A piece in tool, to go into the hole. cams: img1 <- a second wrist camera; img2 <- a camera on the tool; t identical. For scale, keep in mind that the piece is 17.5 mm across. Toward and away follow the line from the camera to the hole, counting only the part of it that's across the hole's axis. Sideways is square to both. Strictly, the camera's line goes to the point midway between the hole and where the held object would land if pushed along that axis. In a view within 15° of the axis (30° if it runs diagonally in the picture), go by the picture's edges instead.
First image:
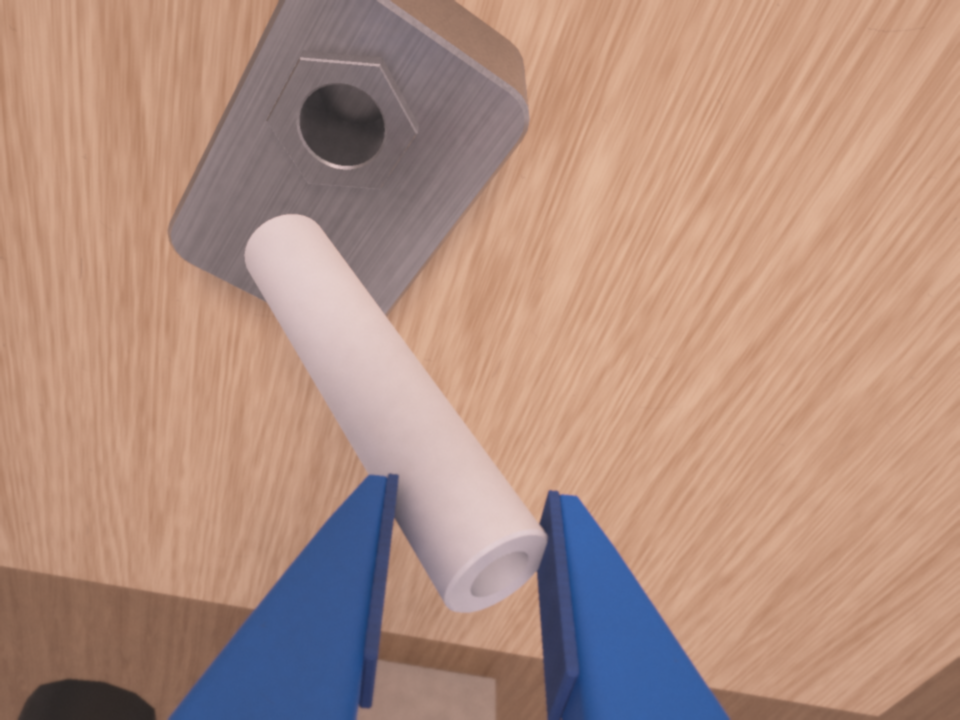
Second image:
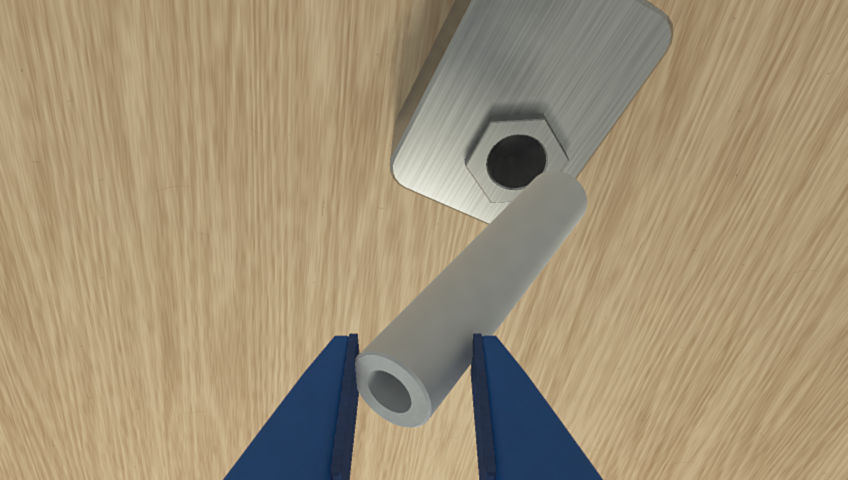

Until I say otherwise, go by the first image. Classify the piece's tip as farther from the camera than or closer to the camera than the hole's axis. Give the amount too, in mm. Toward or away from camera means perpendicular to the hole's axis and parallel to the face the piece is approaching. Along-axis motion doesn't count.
10.6 mm farther
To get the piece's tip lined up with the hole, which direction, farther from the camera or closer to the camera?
Closer
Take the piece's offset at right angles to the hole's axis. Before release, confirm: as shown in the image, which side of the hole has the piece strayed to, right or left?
Left
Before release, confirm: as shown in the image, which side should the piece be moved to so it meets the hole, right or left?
Right
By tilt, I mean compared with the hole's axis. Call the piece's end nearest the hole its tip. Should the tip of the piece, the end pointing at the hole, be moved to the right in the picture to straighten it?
Yes
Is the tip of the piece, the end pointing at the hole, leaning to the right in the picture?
No
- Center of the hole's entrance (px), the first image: [341, 127]
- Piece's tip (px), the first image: [285, 250]
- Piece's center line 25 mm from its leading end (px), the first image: [332, 320]
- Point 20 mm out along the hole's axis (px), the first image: [329, 164]
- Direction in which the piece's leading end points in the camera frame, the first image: [-0.50, -0.62, 0.60]
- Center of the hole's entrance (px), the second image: [517, 163]
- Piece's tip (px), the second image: [557, 198]
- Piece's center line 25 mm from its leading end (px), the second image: [522, 238]
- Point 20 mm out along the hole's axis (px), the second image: [525, 189]
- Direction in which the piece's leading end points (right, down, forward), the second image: [0.52, -0.46, 0.72]
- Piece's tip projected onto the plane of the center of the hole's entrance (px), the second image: [534, 138]
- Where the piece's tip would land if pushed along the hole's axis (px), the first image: [319, 160]
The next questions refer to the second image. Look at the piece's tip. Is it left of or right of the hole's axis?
Right
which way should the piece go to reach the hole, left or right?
left
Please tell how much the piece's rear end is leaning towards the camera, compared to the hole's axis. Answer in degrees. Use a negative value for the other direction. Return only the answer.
14
